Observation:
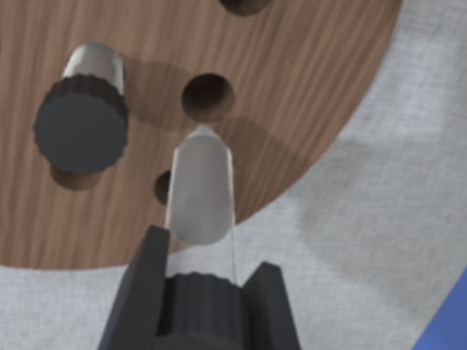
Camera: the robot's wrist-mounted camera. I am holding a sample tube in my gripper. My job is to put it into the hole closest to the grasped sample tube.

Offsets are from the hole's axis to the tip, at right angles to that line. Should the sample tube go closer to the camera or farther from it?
Closer
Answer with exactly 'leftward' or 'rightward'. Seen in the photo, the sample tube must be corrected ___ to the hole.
rightward
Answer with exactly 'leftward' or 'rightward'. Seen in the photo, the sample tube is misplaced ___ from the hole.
leftward
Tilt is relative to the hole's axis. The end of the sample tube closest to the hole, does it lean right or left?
It leans right.
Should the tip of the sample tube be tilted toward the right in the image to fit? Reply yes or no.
no
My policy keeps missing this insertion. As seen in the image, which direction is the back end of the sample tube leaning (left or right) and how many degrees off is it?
Left, 10.2 degrees
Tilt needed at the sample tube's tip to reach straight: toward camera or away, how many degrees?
Away, 3.4°
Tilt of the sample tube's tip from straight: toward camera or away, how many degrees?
Toward, 3.4°
